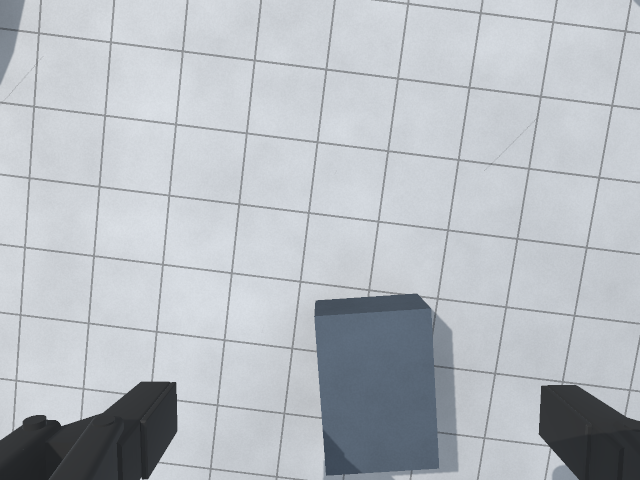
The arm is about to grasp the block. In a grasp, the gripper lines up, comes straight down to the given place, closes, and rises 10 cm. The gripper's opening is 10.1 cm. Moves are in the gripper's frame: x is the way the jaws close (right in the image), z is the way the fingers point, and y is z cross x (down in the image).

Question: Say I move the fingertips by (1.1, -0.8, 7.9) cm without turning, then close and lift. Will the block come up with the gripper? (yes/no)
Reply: yes

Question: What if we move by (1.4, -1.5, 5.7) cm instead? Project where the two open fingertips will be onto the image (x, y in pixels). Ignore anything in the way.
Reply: (254, 305) and (511, 307)

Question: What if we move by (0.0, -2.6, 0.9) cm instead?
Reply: (184, 308) and (529, 311)

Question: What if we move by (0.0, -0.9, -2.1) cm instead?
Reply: (149, 407) and (581, 411)

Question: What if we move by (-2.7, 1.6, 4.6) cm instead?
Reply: (143, 393) and (410, 396)

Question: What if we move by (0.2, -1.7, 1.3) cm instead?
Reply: (196, 334) and (530, 337)

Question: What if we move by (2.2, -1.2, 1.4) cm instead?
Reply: (261, 349) and (592, 352)

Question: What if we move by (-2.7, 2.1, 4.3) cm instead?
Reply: (141, 408) and (412, 410)

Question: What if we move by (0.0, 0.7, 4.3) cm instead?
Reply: (212, 373) and (486, 376)
